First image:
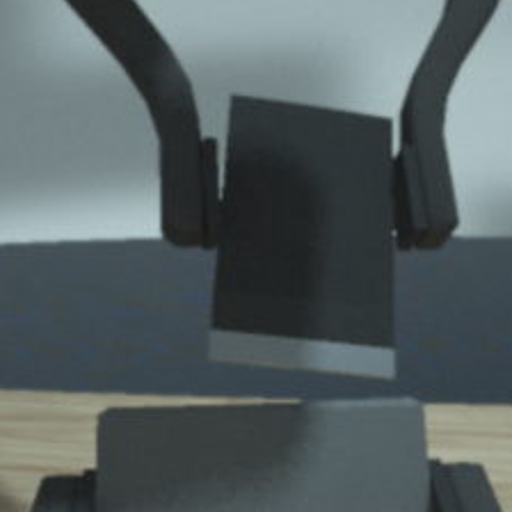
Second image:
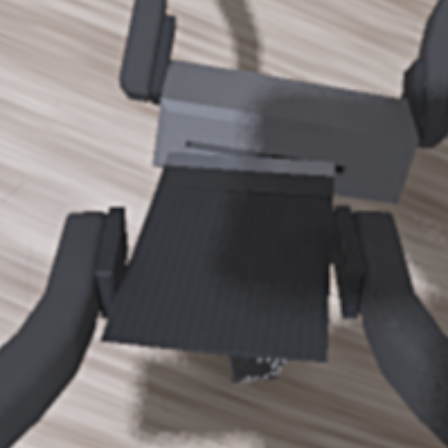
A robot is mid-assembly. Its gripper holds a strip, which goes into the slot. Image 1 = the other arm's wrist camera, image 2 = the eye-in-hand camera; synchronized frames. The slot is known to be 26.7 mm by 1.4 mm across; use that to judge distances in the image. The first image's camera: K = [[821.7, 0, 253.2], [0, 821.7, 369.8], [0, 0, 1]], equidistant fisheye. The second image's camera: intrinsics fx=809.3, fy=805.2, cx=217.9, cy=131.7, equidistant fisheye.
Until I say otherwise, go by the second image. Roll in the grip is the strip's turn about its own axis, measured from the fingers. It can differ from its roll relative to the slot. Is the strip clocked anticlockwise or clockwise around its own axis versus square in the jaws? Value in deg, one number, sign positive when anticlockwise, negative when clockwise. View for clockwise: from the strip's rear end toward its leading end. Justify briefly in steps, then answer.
Across its leading end, its midline runs from (169, 154) to (333, 165)
Square in the fingers, that would run from (169, 154) to (333, 164)
So it's rolled about 0°
So: 0
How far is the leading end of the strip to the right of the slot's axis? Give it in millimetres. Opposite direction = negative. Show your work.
Leading end at (250, 159), slot at (266, 158)
Gap along the axis ≈ 5.6 mm
Pushed straight in, it lands at (251, 141)
Its miss has a component of 14.9 px to the left
Scale that way ≈ 6.08 px/mm
Offset = 14.9 / 6.08 = 2.5 mm
So: -2.5
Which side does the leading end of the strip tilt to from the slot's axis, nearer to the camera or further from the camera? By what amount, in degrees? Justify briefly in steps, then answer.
If it were straight, the strip would be seen about 33° from end-on
It's seen about 31° from end-on
Its rear end leans 33 - 31 = 2° nearer to the camera, so its leading end points further from the camera
So: 2° further
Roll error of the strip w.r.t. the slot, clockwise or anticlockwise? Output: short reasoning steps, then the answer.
Across its leading end, its midline runs from (169, 154) to (333, 165)
Matched to the slot, that would run from (170, 142) to (331, 176)
So it's rolled about 10° anticlockwise
So: anticlockwise
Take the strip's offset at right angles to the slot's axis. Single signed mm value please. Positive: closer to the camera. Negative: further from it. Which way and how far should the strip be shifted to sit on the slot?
-3.4
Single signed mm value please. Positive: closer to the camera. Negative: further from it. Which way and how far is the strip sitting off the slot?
3.4
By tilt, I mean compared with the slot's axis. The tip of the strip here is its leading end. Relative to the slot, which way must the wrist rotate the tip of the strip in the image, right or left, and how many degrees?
Left, 5 degrees
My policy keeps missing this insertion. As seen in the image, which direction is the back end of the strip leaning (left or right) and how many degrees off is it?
Left, 5 degrees
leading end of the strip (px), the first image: (302, 368)
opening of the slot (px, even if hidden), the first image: (282, 413)
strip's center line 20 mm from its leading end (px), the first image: (308, 237)
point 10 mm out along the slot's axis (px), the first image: (279, 345)
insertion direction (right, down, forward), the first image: [0.03, 0.95, -0.30]
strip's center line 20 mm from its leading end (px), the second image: (236, 234)
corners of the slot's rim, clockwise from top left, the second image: (186, 141), (345, 167), (343, 174), (185, 149)
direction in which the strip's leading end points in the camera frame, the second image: [0.14, -0.48, 0.87]
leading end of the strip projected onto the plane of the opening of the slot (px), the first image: (304, 407)
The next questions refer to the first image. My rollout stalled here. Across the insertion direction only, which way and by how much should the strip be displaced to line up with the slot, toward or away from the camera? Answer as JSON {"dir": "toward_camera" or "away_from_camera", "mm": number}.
{"dir": "away_from_camera", "mm": 2.8}
